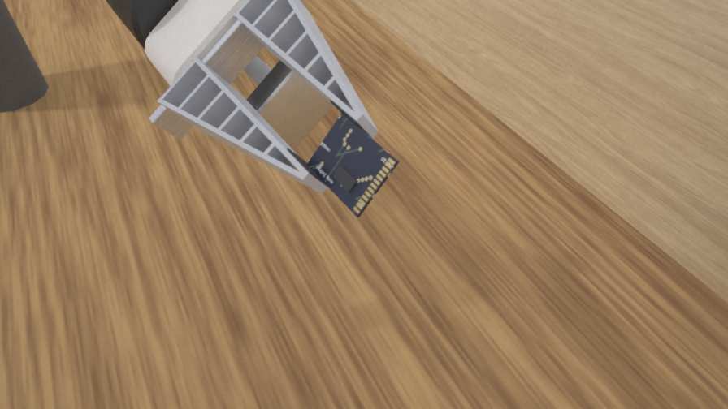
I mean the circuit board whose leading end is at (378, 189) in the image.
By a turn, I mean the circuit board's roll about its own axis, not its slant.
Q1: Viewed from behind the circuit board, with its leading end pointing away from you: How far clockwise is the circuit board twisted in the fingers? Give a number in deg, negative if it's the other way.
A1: 12
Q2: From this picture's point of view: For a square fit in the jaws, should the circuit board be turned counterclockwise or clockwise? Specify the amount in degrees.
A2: 12° clockwise
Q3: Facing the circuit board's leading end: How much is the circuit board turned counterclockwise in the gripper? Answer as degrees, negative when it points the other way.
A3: 12
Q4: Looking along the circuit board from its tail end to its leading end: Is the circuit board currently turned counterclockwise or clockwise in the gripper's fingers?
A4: clockwise
